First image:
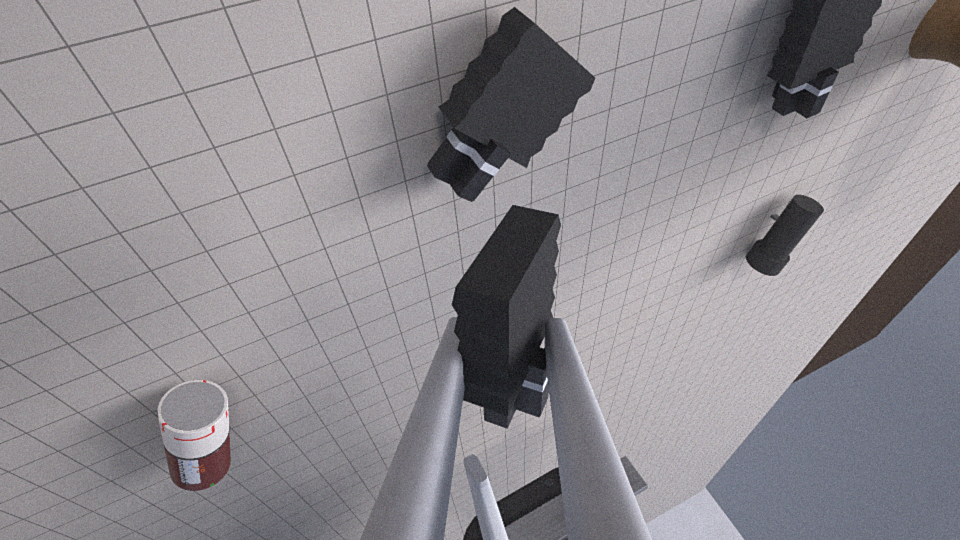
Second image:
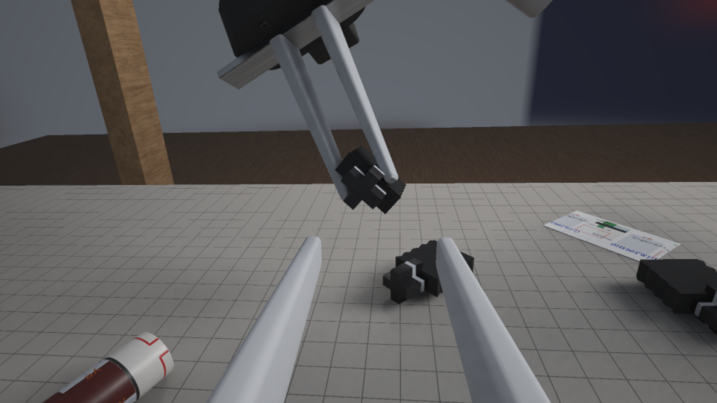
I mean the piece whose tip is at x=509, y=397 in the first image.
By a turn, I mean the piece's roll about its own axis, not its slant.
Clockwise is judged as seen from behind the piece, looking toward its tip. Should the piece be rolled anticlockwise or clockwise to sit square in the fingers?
anticlockwise
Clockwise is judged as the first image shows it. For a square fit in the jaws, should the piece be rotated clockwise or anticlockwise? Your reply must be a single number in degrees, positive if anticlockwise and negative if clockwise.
21
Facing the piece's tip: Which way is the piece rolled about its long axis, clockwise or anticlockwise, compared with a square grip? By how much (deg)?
anticlockwise, 21°
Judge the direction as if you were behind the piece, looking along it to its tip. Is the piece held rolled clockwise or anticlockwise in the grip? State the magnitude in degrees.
clockwise, 21°
